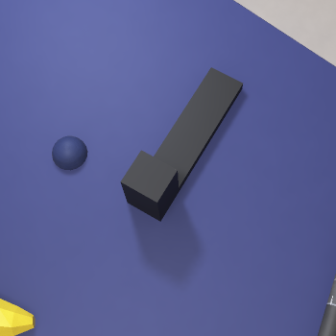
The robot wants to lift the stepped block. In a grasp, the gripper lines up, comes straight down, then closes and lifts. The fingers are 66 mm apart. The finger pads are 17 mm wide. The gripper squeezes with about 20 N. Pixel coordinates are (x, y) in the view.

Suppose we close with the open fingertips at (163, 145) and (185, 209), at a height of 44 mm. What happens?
It slips out as the fingers close.
